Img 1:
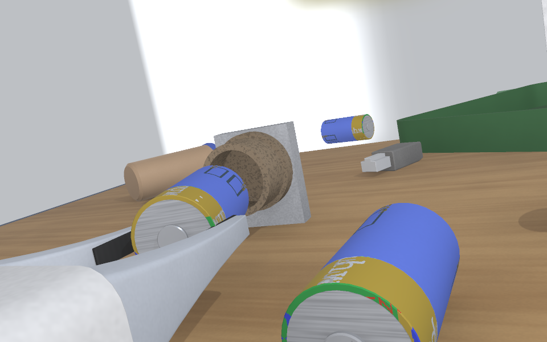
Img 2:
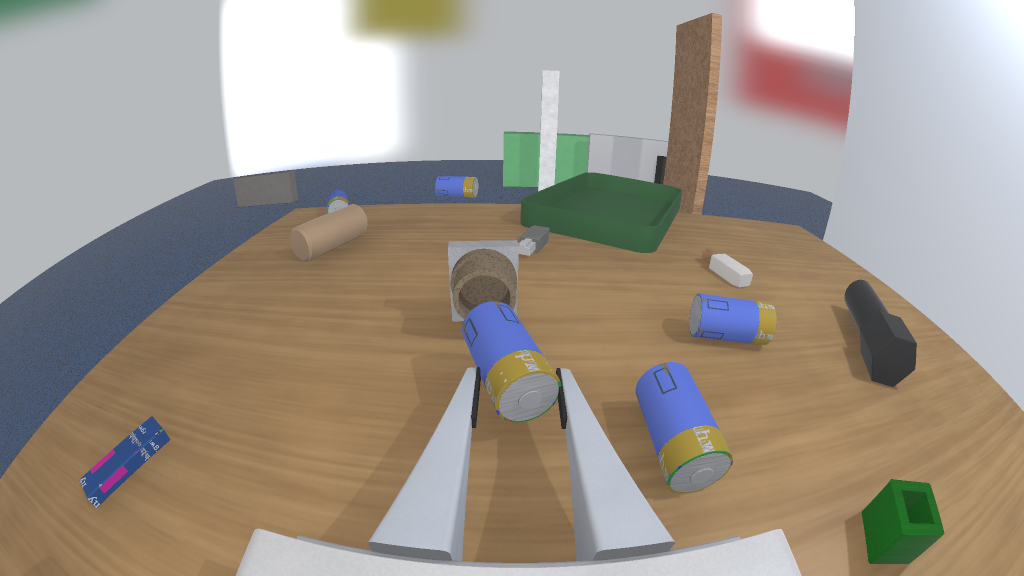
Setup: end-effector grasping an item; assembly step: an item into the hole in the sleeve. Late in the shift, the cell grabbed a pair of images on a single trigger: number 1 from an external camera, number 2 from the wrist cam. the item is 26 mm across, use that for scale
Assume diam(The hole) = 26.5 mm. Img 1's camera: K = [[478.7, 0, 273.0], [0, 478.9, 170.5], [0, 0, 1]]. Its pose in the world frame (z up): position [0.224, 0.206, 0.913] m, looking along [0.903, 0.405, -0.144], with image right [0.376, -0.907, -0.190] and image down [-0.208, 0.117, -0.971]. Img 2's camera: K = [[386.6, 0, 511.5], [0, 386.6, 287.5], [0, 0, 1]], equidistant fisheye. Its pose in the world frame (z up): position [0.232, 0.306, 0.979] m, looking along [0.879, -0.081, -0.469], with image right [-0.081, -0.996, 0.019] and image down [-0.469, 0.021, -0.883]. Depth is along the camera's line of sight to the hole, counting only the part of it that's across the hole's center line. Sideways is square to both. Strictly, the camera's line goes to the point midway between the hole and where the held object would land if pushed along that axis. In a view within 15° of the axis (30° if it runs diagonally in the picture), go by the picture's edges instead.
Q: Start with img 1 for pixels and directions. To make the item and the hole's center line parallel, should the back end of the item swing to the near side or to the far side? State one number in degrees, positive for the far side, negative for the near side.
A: 14
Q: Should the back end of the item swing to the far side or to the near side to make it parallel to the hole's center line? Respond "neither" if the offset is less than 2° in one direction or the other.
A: Far side
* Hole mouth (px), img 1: (234, 180)
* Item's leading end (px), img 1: (216, 198)
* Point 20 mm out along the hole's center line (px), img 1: (211, 192)
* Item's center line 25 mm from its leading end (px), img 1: (198, 215)
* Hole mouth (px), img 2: (484, 299)
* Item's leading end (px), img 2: (489, 325)
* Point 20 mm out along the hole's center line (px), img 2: (485, 320)
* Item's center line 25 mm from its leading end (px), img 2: (506, 357)
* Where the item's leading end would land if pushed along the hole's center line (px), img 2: (488, 302)
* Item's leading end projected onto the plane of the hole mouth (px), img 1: (239, 185)
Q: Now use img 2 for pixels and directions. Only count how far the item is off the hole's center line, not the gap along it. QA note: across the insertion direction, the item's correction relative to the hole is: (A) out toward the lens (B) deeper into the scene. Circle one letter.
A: A
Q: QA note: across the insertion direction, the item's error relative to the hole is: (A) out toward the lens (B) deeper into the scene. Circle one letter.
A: B
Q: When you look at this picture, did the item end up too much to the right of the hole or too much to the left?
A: right
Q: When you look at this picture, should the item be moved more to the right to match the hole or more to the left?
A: left
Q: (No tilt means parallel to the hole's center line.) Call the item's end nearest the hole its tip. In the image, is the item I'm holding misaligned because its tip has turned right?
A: No
